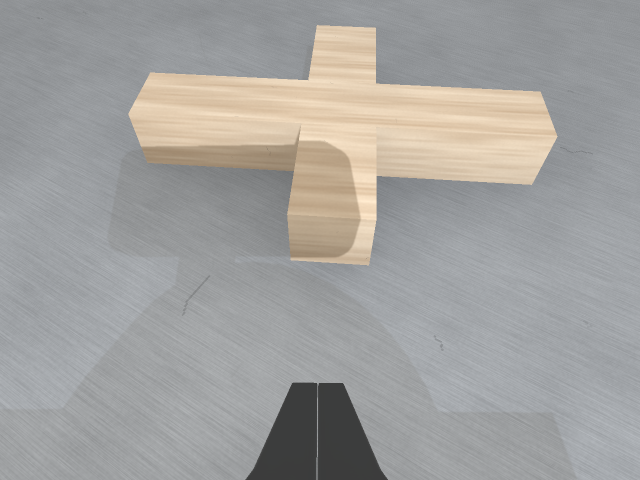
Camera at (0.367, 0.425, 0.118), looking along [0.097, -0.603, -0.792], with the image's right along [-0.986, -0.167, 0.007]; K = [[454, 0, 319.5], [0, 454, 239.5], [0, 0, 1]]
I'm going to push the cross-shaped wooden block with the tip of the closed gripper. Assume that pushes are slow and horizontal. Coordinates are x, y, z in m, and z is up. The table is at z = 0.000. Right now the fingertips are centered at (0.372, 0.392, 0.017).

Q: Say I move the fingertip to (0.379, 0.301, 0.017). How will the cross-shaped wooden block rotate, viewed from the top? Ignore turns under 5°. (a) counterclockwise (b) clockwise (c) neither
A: c
